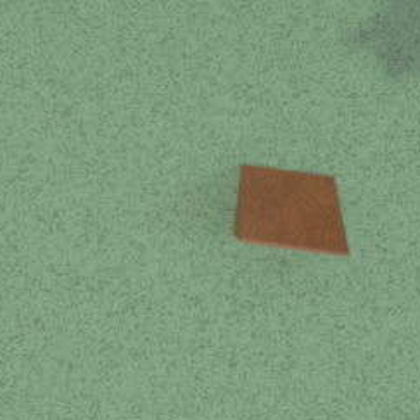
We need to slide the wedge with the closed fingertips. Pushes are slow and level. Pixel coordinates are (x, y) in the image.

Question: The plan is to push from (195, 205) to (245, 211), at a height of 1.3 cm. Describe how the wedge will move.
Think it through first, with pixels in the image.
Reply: In the image, it goes mostly right.
The center of mass is at (287, 217).
The push's line passes through the center of mass.
Pushing right, through the center of mass, slides it with almost no turn.
Answer: It slides along with almost no turn.
